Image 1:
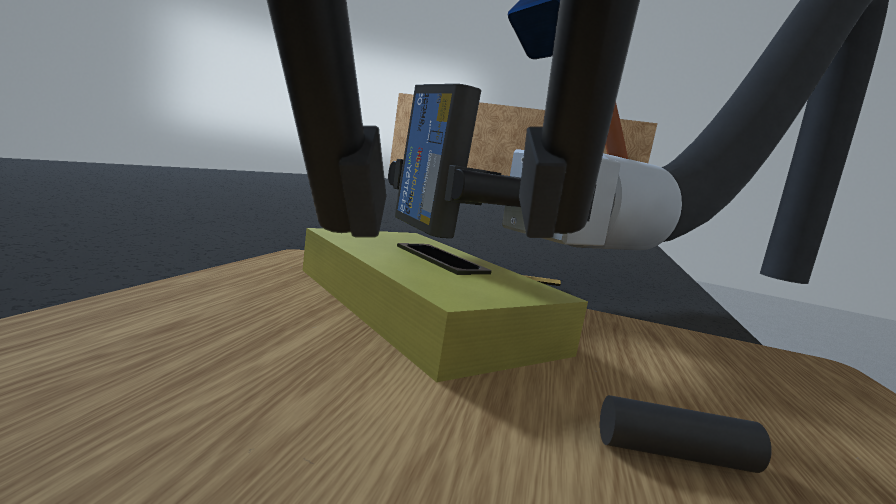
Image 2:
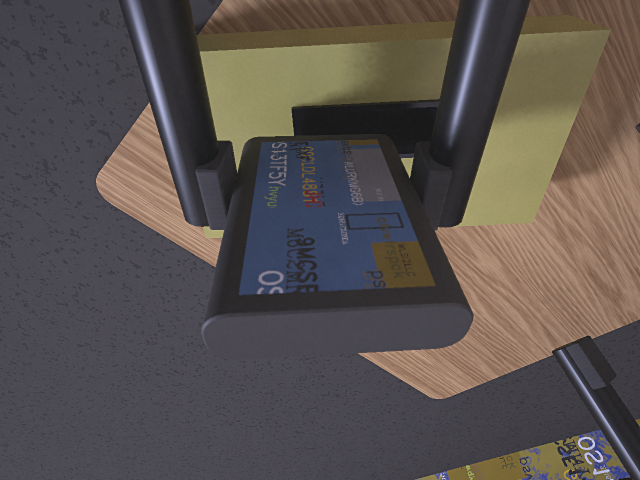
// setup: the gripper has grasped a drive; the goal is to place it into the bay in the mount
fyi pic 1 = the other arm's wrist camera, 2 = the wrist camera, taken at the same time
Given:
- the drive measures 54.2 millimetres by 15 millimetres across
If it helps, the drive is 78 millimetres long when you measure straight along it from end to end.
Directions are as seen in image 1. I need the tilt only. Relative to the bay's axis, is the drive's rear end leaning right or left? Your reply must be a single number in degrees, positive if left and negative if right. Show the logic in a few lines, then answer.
Leading end at (422, 226)
50 mm back along its center line: (437, 139)
If it were straight, that would be at (434, 139)
The difference has a component of 2.5 px right
At about 1.79 px/mm, that's 2.5 / 1.79 = 1.4 mm
Its rear end leans asin(1.4 / 50) = 2° that way, so its leading end points left
=> -2
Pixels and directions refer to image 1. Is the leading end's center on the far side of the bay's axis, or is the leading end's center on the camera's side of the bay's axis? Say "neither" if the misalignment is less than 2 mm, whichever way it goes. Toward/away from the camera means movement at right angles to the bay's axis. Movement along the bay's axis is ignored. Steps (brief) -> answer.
Image 1: leading end at (422, 226), bay at (441, 255)
Image 2: leading end at (319, 154), bay at (373, 133)
Let g be the gap along the axis, d the offset away from image 1's camera, and s the offset to the right in image 1
s ≈ -13.1 mm
In image 1 it looks 15.1 mm out along the axis: 0.98 g + 0.19 d + 0.01 s = 15.1
In image 2 it looks 0.8 mm out along the axis: 0.43 g - 0.71 d - 0.56 s = 0.8
Solving: g = 12.3 mm, d = 16.7 mm
=> far side
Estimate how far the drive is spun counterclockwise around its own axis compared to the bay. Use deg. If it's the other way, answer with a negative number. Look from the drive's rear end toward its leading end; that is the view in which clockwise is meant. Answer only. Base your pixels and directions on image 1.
-3
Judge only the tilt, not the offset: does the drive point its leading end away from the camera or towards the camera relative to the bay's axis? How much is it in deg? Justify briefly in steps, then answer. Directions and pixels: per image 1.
If it were straight, the drive would be seen about 82° from end-on
It's seen about 80° from end-on
Its rear end leans 82 - 80 = 2° towards the camera, so its leading end points away from the camera
=> 2° away
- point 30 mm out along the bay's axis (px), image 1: (449, 201)
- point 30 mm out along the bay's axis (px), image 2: (385, 173)
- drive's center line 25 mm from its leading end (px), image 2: (323, 191)
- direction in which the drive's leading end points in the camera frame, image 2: [-0.07, -0.65, 0.76]
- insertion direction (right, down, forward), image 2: [-0.02, -0.65, 0.76]
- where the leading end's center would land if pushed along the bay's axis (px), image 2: (318, 139)
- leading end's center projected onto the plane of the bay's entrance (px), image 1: (419, 246)
